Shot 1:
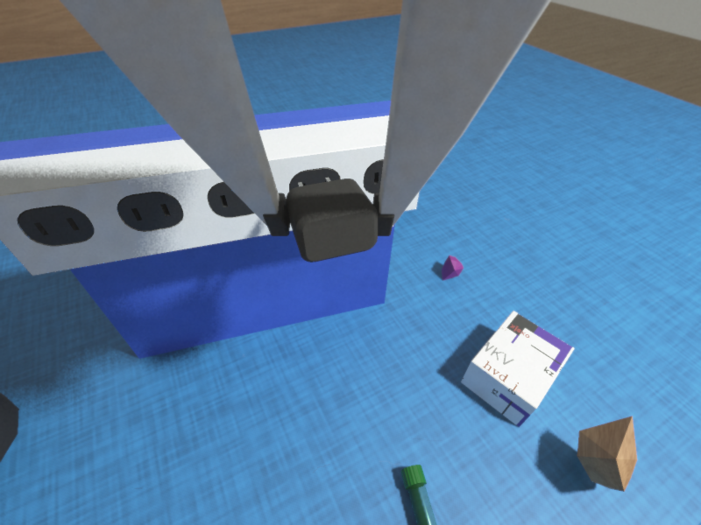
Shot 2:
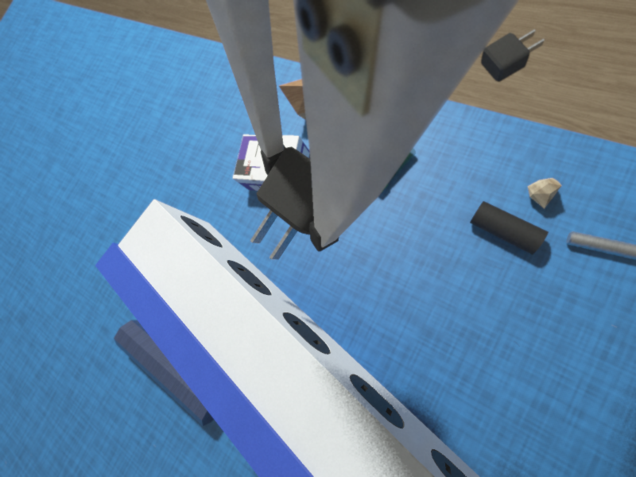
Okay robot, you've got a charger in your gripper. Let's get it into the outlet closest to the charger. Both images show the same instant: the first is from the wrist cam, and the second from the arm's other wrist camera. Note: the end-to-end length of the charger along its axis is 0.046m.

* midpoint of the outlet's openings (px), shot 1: (315, 187)
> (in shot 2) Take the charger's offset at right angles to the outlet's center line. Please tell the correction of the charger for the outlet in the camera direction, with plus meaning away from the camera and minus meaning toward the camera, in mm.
+13 mm
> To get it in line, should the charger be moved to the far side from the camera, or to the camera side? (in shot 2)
To the far side from the camera, 13 mm.
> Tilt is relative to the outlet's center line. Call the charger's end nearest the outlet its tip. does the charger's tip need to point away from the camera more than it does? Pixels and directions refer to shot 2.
no
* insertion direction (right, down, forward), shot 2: [-0.62, 0.78, 0.02]
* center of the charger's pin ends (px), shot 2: (264, 250)
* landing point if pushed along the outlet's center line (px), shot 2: (241, 279)
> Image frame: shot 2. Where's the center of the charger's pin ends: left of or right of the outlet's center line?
left
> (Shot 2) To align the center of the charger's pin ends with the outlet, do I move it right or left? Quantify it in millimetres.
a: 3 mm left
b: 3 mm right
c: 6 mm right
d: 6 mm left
b
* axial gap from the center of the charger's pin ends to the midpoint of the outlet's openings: 17 mm
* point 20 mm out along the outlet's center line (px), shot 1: (324, 210)
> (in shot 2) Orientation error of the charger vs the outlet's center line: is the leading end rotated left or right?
right
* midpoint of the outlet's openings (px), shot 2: (249, 277)
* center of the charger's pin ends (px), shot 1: (314, 185)
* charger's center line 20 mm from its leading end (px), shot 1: (324, 205)
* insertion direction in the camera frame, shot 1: [-0.28, -0.69, 0.66]
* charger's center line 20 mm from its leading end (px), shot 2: (287, 214)
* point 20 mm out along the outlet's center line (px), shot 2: (274, 245)
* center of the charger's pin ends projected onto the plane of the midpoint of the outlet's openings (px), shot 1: (306, 167)
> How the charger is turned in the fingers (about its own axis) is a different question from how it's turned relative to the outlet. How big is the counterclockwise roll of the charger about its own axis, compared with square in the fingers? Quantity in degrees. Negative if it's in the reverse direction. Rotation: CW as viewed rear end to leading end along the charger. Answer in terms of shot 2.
3
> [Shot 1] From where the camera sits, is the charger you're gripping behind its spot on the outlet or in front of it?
In front
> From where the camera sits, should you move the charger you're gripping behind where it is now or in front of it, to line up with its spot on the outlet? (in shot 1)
Behind
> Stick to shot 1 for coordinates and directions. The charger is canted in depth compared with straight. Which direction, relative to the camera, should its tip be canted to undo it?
Toward the camera
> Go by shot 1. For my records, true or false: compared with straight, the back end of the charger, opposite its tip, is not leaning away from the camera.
True
